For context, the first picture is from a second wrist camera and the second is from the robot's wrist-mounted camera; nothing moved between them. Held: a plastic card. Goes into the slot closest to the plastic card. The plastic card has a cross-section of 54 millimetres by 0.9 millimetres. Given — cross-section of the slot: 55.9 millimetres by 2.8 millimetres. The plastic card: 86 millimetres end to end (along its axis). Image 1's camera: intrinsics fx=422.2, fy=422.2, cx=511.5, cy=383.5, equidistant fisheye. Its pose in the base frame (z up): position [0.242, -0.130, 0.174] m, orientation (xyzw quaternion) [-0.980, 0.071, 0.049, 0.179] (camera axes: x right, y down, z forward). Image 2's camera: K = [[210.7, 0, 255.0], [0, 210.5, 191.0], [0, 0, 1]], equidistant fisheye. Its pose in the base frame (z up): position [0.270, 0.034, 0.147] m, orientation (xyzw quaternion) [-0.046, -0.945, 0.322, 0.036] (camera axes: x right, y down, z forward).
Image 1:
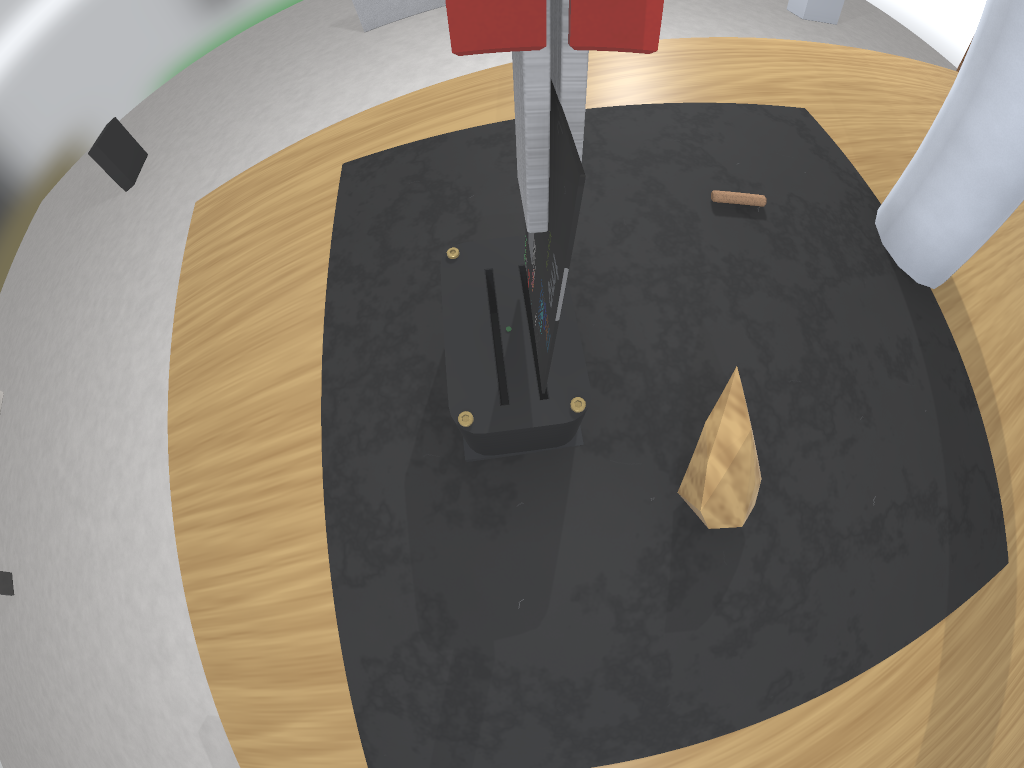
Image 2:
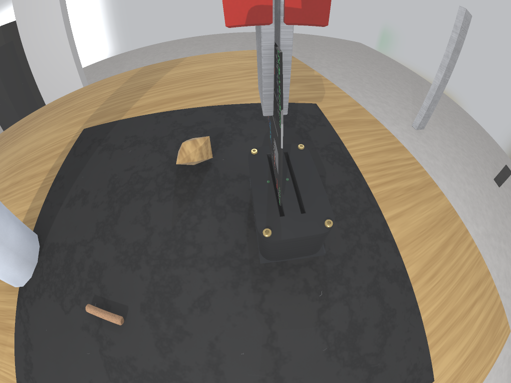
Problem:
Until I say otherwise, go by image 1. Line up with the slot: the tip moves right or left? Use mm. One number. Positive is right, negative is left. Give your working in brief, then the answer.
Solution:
Tip at (534, 320), slot at (532, 326)
Gap along the axis ≈ 7.7 mm
Pushed straight in, it lands at (533, 330)
Its miss has a component of 1.1 px right
Scale that way ≈ 2.78 px/mm
Offset = 1.1 / 2.78 = 0.4 mm
So: -0.4

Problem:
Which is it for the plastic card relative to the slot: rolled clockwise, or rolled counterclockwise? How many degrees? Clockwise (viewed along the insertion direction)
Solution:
2° clockwise

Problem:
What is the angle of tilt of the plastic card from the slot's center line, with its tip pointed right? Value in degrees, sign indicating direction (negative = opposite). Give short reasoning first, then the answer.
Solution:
Tip at (534, 320)
50 mm back along its center line: (542, 217)
If it were straight, that would be at (537, 219)
The difference has a component of 5.8 px right
At about 4.12 px/mm, that's 5.8 / 4.12 = 1.4 mm
Its back end leans asin(1.4 / 50) = 2° that way, so its tip points left
So: -2

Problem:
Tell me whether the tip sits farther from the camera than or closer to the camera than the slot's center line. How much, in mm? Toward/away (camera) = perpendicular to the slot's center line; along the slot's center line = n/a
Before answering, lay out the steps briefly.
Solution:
Image 1: tip at (534, 320), slot at (532, 326)
Image 2: tip at (274, 171), slot at (274, 181)
Let g be the gap along the axis, d the offset away from image 1's camera, and s the offset to the right in image 1
s ≈ 0.4 mm
In image 1 it looks 2.2 mm out along the axis: 0.48 g + 0.88 d = 2.2
In image 2 it looks 6.3 mm out along the axis: 0.64 g - 0.77 d - 0.01 s = 6.3
Solving: g = 7.8 mm, d = -1.7 mm
So: 1.7 mm closer

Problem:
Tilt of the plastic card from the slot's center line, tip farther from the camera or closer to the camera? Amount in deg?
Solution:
1° closer
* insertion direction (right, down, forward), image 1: [0.03, 0.36, 0.93]
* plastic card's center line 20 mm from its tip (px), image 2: (274, 149)
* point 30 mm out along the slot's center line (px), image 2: (275, 147)
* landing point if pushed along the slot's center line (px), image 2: (274, 179)
